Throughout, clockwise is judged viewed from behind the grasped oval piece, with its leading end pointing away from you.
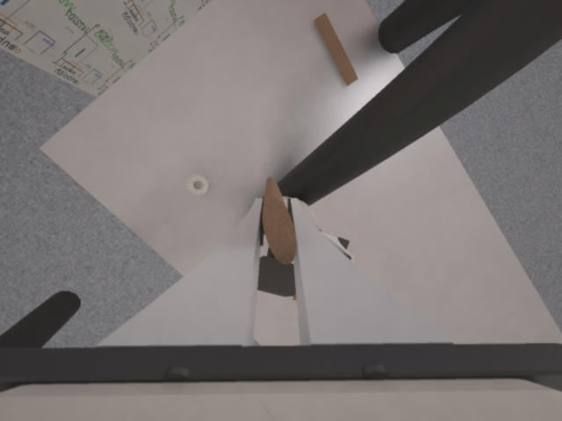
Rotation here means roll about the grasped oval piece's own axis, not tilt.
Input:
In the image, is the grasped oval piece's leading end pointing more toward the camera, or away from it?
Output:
away
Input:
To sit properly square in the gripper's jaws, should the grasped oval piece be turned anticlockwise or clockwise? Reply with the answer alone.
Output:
clockwise
